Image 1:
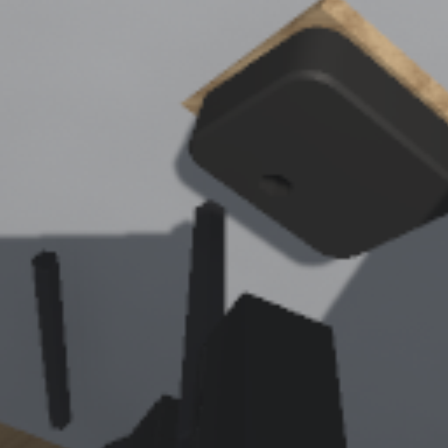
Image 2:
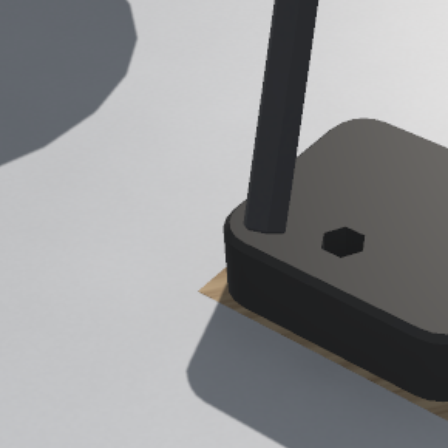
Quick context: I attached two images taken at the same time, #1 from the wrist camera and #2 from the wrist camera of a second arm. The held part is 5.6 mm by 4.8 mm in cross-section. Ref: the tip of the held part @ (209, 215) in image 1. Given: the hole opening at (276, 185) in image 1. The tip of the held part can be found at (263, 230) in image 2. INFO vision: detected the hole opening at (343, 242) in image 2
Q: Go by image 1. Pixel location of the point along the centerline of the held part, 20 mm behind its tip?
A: (207, 266)
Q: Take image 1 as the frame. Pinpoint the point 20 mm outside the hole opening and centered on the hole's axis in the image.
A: (250, 290)
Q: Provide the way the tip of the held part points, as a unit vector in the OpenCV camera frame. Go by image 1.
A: [-0.09, -0.18, 0.98]
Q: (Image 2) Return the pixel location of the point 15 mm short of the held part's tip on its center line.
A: (281, 106)
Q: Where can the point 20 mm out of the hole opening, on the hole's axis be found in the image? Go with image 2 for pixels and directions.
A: (341, 111)
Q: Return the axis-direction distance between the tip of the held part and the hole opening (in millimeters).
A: 6
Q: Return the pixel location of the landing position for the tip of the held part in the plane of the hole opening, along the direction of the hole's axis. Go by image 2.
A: (265, 264)
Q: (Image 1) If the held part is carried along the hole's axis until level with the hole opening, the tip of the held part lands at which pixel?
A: (217, 188)
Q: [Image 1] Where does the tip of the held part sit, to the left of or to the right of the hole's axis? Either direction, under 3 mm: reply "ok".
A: Left
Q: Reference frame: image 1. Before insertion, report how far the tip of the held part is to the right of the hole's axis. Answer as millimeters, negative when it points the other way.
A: -9
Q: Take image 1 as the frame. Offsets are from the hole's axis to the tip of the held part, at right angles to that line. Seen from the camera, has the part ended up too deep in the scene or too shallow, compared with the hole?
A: Too deep
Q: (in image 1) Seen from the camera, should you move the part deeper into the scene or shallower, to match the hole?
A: Shallower
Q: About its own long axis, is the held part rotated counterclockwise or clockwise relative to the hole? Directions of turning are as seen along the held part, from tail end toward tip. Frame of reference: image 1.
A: Counterclockwise
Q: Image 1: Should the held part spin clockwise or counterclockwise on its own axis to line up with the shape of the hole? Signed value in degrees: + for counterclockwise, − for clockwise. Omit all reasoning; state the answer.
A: -13
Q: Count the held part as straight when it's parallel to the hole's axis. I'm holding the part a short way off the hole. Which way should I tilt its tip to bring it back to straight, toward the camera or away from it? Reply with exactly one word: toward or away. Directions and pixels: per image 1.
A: toward
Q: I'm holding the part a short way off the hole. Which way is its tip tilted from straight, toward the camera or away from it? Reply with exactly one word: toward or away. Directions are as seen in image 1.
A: away
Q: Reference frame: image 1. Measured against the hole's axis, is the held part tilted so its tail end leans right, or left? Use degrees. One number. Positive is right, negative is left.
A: 6
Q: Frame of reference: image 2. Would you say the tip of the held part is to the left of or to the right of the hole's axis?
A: Left
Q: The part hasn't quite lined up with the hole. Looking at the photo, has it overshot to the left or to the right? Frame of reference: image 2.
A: It has overshot to the left.
